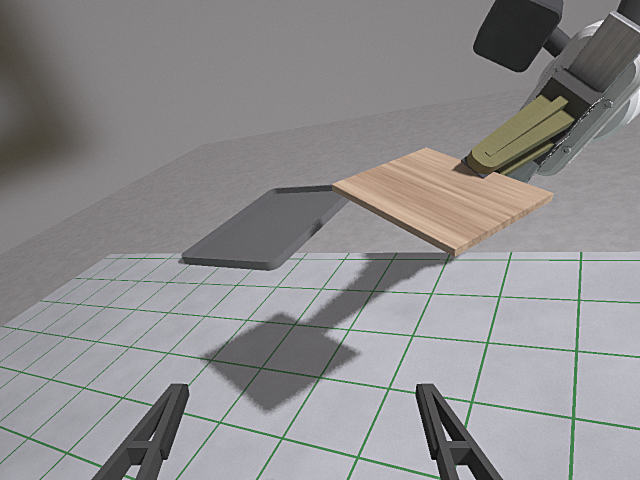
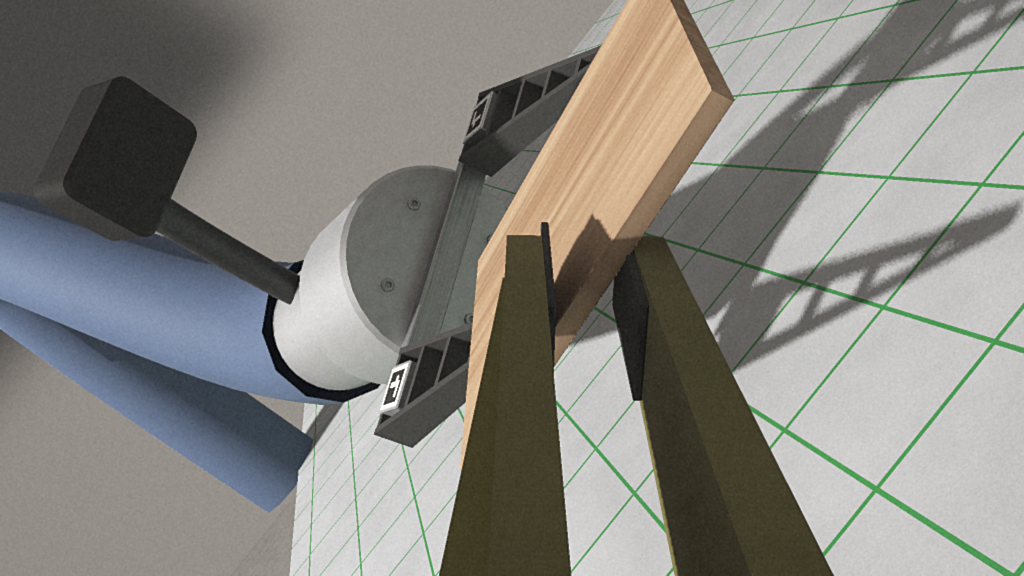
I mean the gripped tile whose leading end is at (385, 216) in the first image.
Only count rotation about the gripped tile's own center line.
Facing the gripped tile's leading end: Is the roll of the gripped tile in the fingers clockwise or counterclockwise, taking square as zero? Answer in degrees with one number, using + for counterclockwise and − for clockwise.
26
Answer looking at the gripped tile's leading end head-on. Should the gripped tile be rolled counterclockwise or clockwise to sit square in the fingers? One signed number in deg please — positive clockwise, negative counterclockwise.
26
